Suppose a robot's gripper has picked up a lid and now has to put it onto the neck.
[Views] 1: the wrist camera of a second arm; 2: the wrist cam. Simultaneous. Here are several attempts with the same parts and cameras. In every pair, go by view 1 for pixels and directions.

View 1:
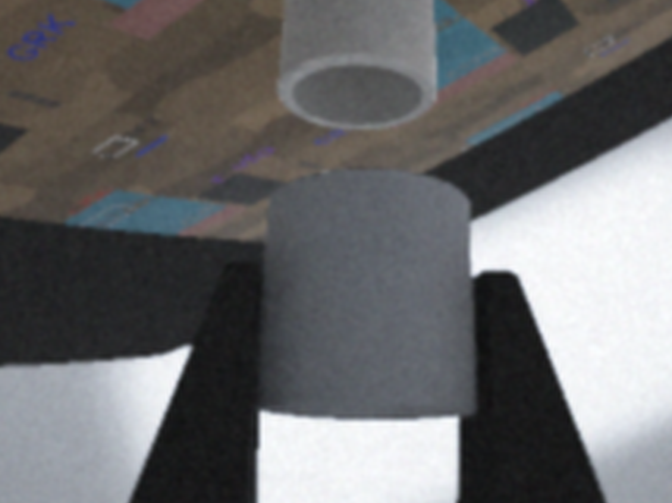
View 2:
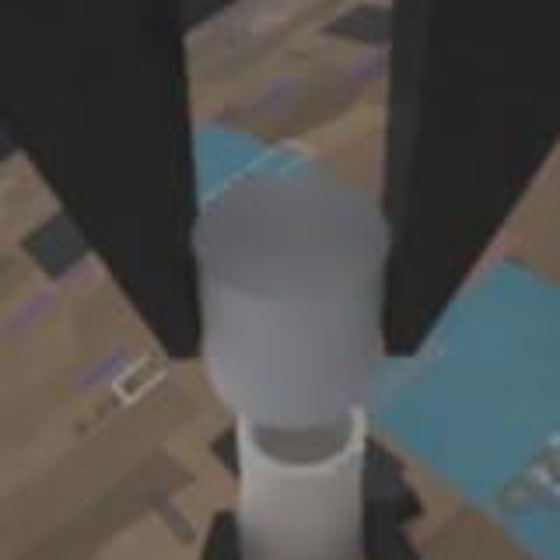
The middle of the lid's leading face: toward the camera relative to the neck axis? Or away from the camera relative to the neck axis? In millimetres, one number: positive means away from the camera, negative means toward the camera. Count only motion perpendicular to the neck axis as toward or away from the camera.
-0.6
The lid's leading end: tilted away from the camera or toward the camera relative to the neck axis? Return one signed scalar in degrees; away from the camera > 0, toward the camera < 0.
2.0
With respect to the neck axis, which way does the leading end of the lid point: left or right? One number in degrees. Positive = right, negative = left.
0.1
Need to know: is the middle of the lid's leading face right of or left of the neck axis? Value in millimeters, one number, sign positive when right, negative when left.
1.7

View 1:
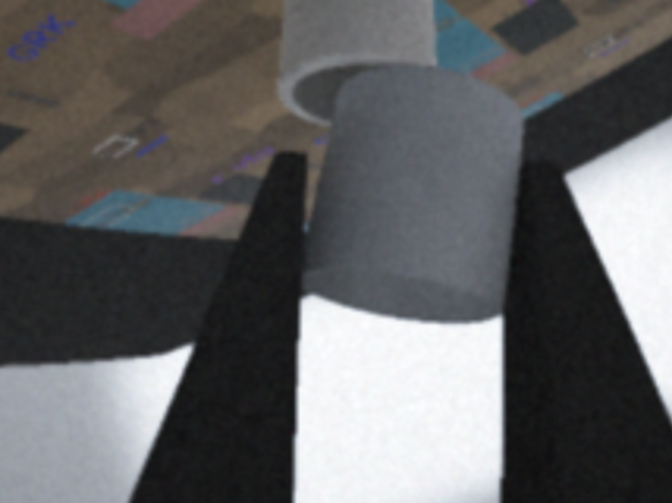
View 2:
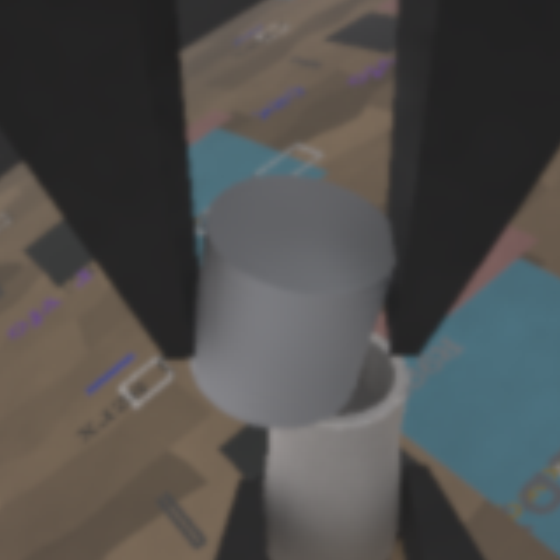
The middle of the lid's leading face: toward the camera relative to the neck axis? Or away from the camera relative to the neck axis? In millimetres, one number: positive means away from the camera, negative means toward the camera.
0.6
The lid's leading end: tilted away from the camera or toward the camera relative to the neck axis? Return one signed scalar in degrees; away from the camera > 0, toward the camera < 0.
1.3
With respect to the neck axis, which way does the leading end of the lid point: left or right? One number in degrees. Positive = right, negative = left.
9.8
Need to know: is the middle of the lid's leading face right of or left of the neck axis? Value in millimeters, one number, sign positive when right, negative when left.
9.8

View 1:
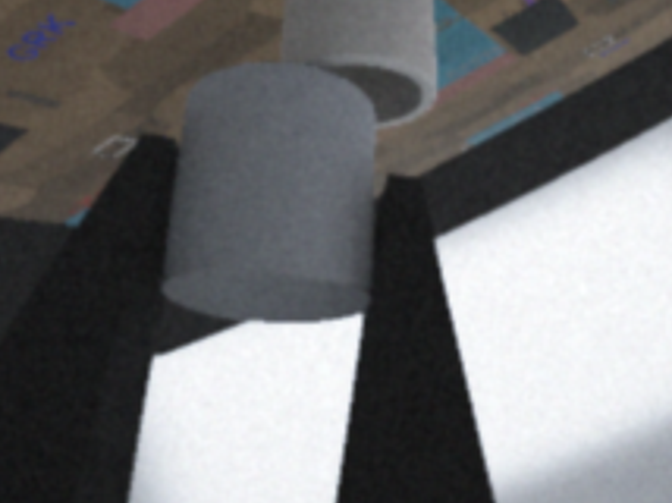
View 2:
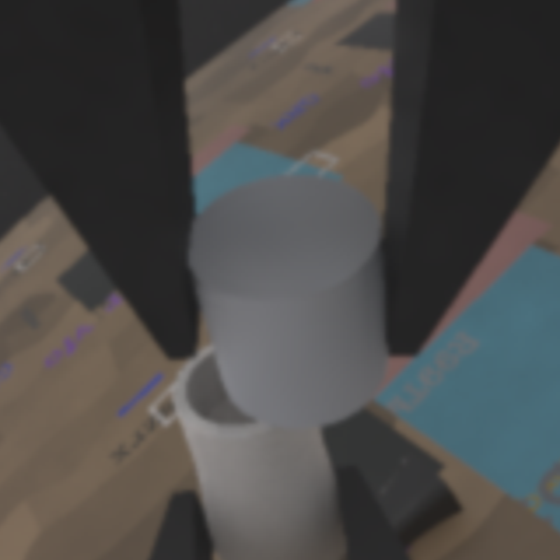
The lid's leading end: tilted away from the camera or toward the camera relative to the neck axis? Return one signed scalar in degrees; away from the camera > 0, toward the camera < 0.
3.0
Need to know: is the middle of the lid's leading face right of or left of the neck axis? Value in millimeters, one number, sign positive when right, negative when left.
-10.3

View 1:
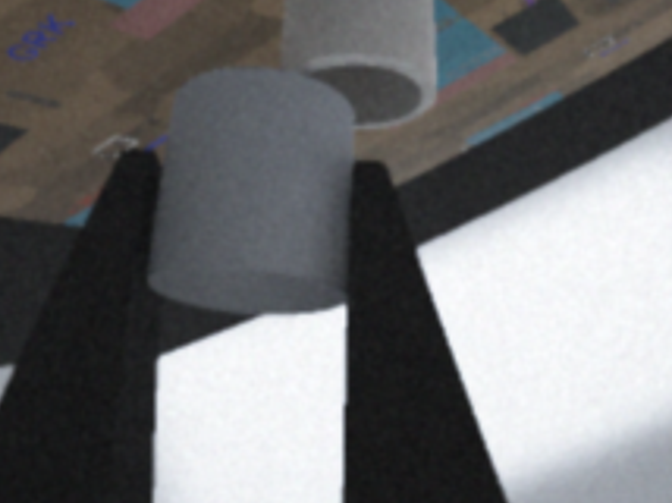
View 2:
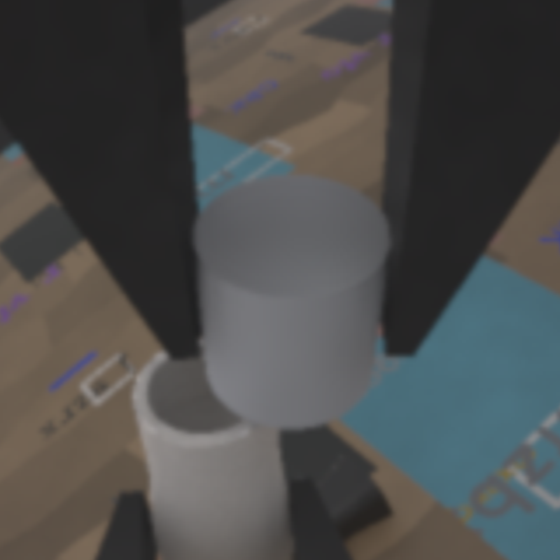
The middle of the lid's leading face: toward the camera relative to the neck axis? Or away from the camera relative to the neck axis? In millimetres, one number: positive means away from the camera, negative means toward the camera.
3.8
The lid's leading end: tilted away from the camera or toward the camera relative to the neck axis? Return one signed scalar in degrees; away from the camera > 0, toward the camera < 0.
1.5
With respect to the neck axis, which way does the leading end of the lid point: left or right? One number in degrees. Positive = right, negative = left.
0.9
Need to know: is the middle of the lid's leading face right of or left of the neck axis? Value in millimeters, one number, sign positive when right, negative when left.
-12.8
